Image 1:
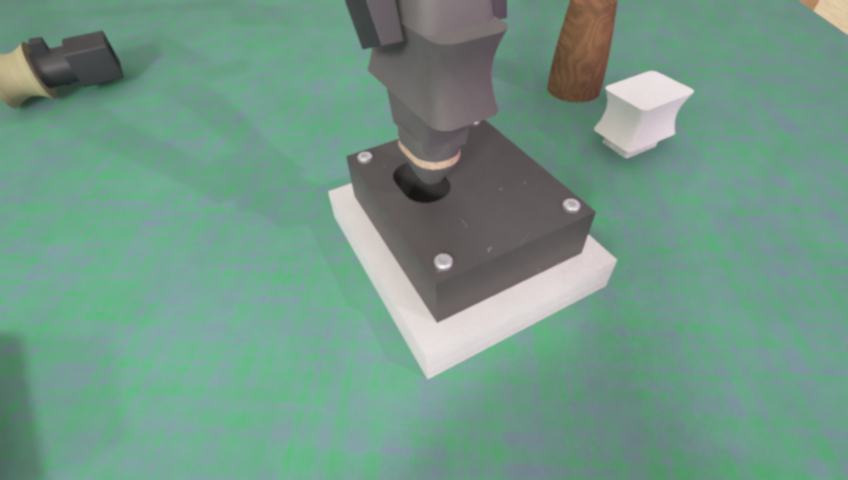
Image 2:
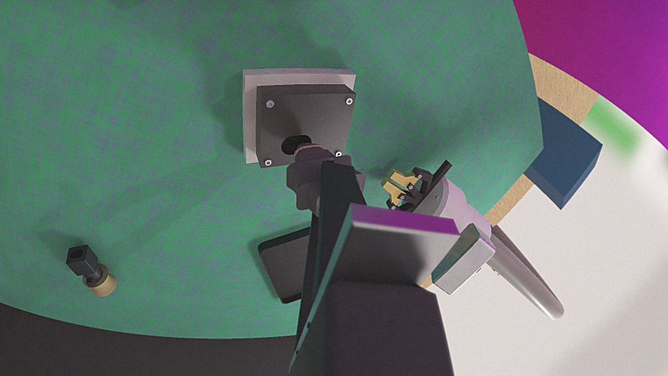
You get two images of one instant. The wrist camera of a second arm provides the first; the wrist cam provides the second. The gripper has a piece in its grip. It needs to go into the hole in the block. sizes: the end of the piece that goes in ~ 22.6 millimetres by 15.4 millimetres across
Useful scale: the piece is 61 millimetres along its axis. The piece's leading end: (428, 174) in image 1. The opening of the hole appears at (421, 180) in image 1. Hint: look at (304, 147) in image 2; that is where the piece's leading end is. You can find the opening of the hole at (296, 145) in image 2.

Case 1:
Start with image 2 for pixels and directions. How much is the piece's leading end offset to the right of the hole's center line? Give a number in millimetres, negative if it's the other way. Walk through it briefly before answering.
Leading end at (304, 147), hole at (296, 145)
Gap along the axis ≈ 5.2 mm
Pushed straight in, it lands at (302, 143)
Its miss has a component of 5.5 px to the right
Scale that way ≈ 1.34 px/mm
Offset = 5.5 / 1.34 = 4.1 mm
Answer: +4.1

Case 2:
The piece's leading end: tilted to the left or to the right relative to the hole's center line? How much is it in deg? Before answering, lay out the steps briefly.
Leading end at (304, 147)
30 mm back along its center line: (319, 170)
If it were straight, that would be at (318, 171)
The difference has a component of 0.5 px to the right
At about 1.53 px/mm, that's 0.5 / 1.53 = 0.3 mm
Its tail end leans asin(0.3 / 30) = 1° that way, so its leading end points to the left
Answer: 1° left

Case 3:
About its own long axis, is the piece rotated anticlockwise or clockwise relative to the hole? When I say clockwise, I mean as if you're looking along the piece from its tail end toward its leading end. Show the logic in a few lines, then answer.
Across its leading end, its midline runs from (297, 148) to (310, 146)
Matched to the hole, that would run from (297, 147) to (310, 146)
So it's rolled about 2° anticlockwise
Answer: Anticlockwise

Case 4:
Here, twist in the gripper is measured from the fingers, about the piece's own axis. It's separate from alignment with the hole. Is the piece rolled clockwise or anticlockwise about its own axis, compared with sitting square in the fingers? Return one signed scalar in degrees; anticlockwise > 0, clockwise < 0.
+6
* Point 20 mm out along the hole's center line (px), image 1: (418, 130)
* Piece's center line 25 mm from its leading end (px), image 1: (428, 106)
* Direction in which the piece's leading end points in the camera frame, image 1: [0.01, 0.69, 0.72]
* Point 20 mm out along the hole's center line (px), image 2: (305, 160)
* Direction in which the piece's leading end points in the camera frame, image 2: [-0.40, -0.62, 0.67]
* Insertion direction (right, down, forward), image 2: [-0.40, -0.64, 0.66]
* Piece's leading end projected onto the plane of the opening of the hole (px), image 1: (429, 186)

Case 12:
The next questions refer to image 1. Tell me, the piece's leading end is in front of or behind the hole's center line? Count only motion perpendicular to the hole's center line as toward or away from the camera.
In front

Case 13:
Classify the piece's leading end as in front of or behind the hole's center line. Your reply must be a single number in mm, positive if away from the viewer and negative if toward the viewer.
-3.4
